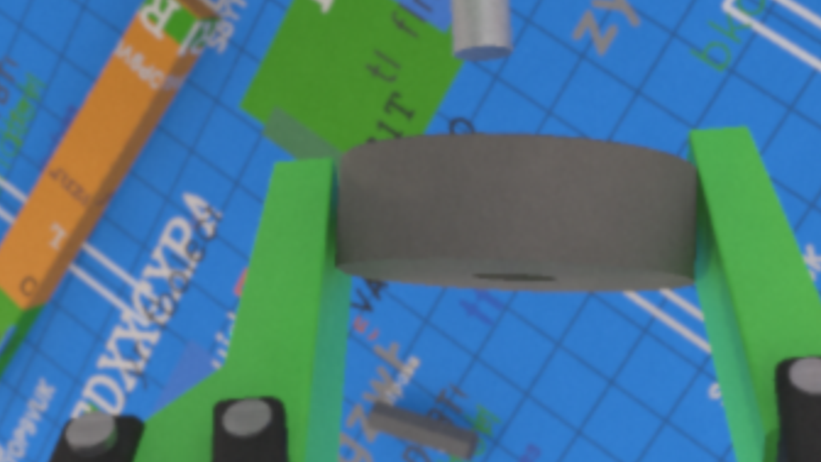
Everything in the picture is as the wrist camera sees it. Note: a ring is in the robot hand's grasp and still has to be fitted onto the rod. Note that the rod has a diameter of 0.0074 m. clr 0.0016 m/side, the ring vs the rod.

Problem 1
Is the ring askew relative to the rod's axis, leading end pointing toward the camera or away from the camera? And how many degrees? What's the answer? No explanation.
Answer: 0°
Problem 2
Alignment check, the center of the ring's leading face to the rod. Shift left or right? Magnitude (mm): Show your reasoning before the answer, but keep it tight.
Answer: Leading end at (518, 166), rod at (483, 53)
Gap along the axis ≈ 14.4 mm
Pushed straight on, it lands at (511, 53)
Its miss has a component of 28.1 px right
Scale that way ≈ 8.01 px/mm
Offset = 28.1 / 8.01 = 3.5 mm
Final answer: left, 3.5 mm
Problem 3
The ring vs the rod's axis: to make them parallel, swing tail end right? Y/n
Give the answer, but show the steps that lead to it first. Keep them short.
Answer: Leading end at (518, 166)
10 mm back along its center line: (515, 247)
If it were straight, that would be at (523, 247)
The difference has a component of 8.1 px left
At about 8.18 px/mm, that's 8.1 / 8.18 = 1.0 mm
Its tail end leans asin(1.0 / 10) = 6° that way, so its leading end points right
Final answer: yes
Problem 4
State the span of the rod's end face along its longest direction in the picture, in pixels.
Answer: 59 px
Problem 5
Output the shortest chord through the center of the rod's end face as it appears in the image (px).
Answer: 15 px
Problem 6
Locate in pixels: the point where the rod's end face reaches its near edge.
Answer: (482, 45)
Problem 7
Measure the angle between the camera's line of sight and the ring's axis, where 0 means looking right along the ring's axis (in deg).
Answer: 80°
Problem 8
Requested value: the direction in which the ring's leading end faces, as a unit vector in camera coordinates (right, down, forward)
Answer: [0.04, -0.99, 0.15]
